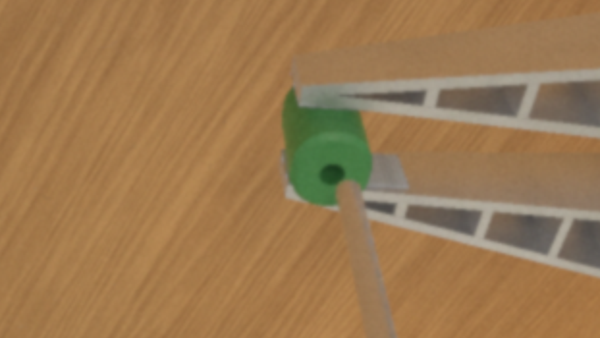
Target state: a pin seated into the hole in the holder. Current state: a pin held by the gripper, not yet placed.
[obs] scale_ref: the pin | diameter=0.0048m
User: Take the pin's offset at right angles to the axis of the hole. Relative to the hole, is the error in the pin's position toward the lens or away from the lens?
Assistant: Toward the lens
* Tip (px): (348, 190)
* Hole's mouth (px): (332, 174)
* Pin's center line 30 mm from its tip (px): (374, 306)
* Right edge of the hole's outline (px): (345, 172)
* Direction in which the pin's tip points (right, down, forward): [-0.20, -0.73, 0.65]
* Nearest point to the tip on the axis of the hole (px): (337, 200)
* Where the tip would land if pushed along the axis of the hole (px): (342, 165)
